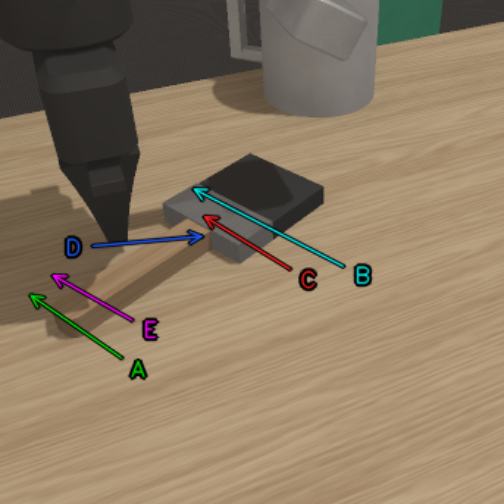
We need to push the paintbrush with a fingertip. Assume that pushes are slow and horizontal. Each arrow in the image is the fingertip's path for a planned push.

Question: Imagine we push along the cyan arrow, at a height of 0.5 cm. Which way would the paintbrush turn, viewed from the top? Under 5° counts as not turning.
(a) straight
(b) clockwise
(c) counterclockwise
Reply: c
